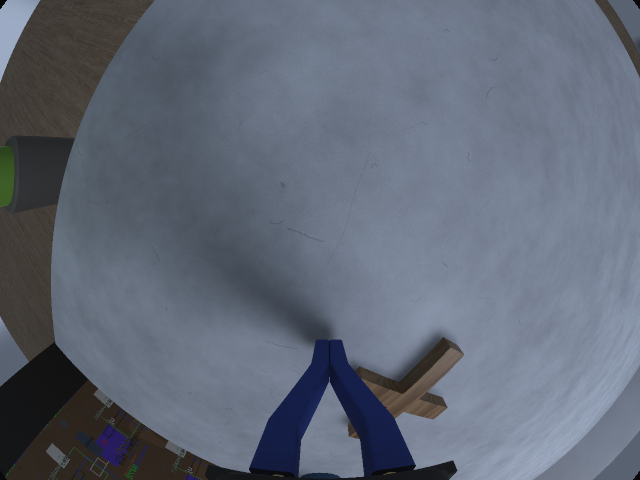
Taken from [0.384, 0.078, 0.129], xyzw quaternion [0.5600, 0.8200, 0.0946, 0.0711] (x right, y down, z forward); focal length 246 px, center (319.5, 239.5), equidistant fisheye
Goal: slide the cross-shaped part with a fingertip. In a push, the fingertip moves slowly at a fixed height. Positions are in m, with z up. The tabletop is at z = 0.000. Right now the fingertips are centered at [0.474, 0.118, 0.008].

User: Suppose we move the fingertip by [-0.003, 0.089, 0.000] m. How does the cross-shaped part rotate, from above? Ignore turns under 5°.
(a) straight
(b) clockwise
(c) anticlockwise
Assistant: b
